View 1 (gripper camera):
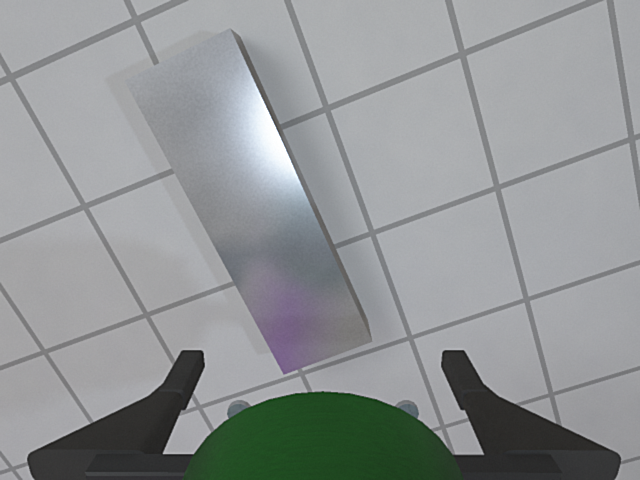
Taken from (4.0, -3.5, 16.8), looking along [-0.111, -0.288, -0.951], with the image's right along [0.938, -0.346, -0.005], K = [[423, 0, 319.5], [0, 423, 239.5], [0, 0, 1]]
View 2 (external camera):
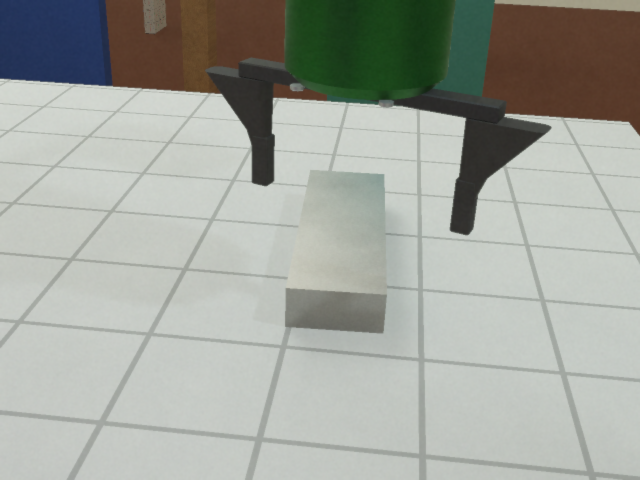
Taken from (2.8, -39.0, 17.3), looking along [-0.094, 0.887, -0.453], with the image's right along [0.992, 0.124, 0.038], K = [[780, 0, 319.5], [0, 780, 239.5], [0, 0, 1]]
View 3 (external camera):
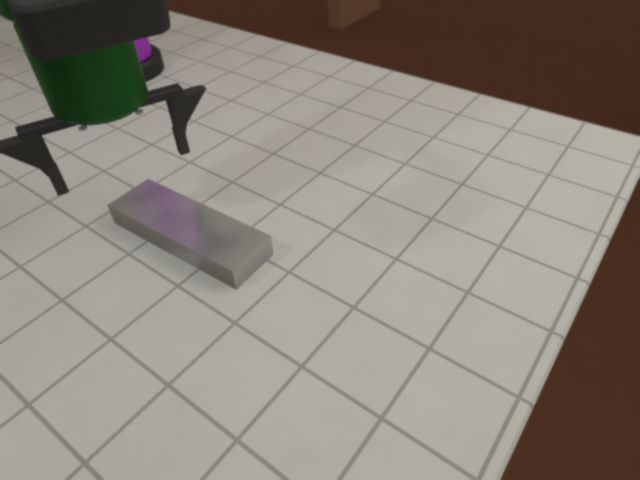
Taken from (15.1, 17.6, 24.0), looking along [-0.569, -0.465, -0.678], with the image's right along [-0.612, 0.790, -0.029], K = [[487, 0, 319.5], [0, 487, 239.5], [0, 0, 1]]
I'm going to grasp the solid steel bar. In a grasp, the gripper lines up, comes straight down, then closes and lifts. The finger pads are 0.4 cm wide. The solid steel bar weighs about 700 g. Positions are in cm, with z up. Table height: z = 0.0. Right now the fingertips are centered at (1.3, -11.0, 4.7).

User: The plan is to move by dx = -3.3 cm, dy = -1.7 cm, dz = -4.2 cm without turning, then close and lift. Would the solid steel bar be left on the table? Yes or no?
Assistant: Yes
